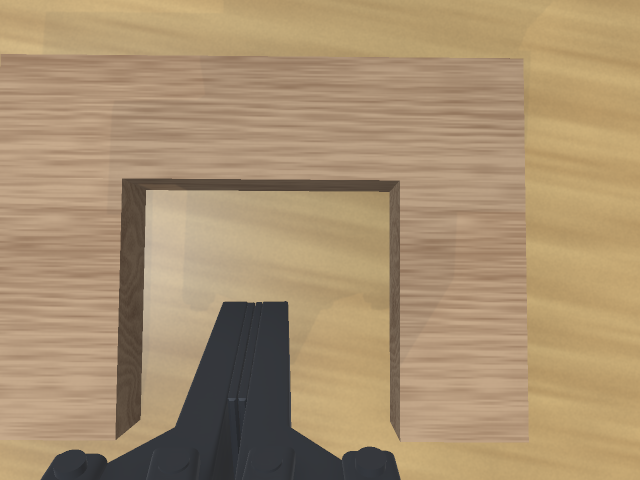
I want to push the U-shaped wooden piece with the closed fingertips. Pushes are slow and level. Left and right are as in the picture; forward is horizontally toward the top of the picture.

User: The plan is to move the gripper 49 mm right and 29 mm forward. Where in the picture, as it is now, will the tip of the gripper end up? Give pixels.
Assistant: (463, 222)

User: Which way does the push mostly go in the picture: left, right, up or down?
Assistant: right

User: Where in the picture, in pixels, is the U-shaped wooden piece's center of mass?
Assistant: (264, 214)

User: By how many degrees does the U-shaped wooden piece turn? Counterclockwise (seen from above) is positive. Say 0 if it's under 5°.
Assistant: 13
